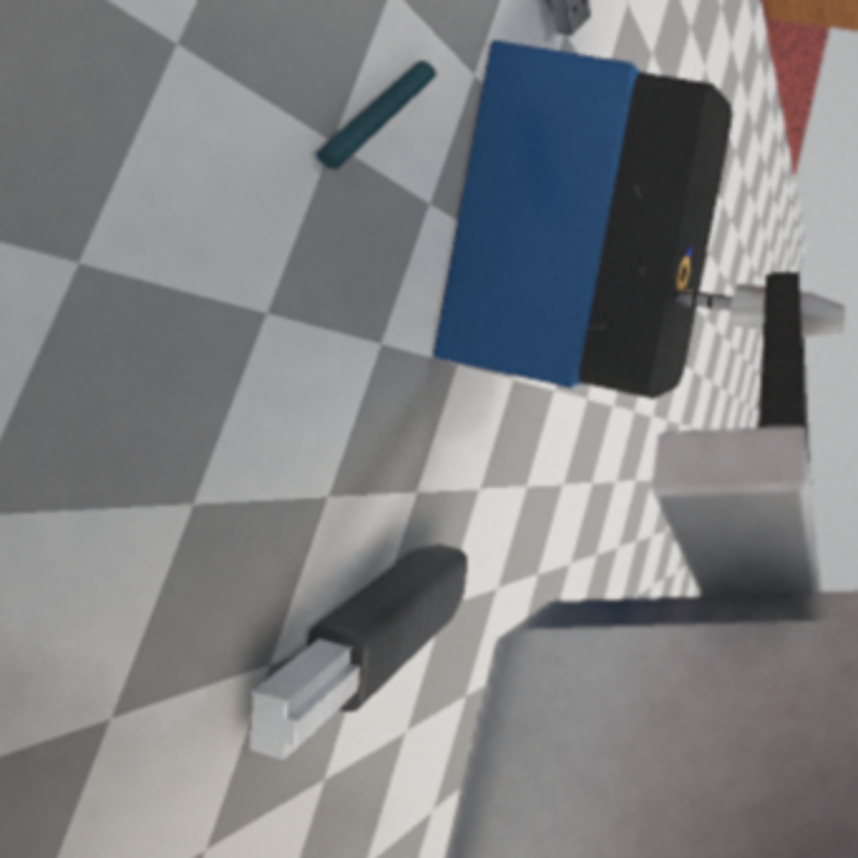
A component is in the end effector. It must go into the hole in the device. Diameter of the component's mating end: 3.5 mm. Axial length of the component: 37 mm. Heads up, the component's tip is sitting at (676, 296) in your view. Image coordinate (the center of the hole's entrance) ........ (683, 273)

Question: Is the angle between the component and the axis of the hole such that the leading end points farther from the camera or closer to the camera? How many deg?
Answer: Farther, 5°

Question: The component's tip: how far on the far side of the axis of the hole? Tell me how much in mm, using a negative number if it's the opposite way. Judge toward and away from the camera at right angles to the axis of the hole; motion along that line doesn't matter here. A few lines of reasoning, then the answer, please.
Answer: Leading end at (676, 296), hole at (683, 273)
Gap along the axis ≈ 0.3 mm
Pushed straight in, it lands at (675, 295)
Its miss has a component of 3.5 px closer to the camera
Scale that way ≈ 1.21 px/mm
Offset = 3.5 / 1.21 = 2.9 mm
Answer: -2.9

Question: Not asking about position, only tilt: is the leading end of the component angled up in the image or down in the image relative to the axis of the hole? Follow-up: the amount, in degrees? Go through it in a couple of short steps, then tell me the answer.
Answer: Leading end at (676, 296)
30 mm back along its center line: (809, 315)
If it were straight, that would be at (809, 323)
The difference has a component of 8.1 px up in the image
At about 4.69 px/mm, that's 8.1 / 4.69 = 1.7 mm
Its rear end leans asin(1.7 / 30) = 3° that way, so its leading end points down in the image
Answer: Down, 3°

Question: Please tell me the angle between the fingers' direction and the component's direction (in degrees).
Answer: 76°

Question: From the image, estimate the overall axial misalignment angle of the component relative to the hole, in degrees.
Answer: 6°
